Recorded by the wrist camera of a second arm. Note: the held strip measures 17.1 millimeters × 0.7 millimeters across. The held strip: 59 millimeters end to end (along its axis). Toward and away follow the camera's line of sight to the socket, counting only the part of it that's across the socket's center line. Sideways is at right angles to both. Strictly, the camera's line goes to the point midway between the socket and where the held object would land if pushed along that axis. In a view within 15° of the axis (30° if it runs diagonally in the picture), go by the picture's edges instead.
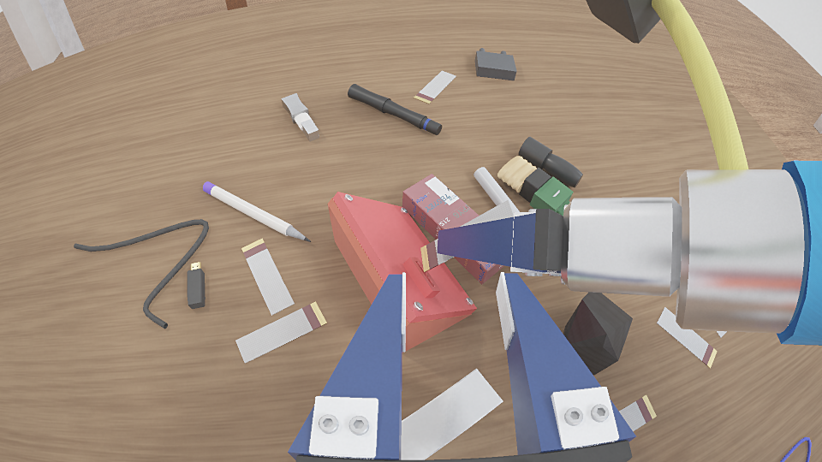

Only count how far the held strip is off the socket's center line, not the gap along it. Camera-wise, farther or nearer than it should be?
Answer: Farther
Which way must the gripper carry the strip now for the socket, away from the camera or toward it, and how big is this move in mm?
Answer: Toward the camera, 5.4 mm.
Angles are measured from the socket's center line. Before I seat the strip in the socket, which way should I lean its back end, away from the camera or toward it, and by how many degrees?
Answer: Away from the camera, by 3 degrees.
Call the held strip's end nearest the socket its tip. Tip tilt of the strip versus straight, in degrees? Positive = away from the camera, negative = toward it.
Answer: +3°
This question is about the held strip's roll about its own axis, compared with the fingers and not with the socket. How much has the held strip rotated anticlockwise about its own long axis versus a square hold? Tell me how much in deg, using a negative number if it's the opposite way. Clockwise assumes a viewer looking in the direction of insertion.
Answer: -23
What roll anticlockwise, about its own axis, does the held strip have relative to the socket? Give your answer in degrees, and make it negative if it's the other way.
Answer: -22
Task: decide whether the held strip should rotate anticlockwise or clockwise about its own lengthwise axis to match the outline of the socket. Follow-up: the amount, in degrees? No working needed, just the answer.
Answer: Anticlockwise, 22°
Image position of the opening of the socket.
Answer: (425, 273)
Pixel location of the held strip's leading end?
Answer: (422, 260)
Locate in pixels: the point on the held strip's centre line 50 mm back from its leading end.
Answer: (497, 219)
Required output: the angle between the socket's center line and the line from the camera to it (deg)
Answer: 65°
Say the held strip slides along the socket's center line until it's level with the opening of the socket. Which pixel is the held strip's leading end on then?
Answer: (419, 262)
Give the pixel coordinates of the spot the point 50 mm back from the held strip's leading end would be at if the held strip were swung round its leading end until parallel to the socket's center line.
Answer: (482, 198)
